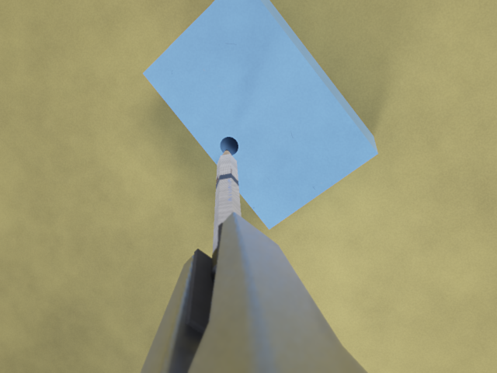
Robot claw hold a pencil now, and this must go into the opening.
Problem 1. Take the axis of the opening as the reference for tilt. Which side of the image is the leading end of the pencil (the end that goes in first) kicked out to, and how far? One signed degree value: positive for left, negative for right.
16°
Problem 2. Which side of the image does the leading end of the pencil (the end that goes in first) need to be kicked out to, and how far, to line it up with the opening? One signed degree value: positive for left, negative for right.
-16°
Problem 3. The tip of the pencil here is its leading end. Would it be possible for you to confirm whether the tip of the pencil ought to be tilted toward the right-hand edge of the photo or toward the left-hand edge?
It ought to be tilted toward the right-hand edge.
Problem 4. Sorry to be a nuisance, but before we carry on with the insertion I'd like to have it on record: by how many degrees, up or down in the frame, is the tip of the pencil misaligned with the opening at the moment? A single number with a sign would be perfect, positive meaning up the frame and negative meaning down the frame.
+6°
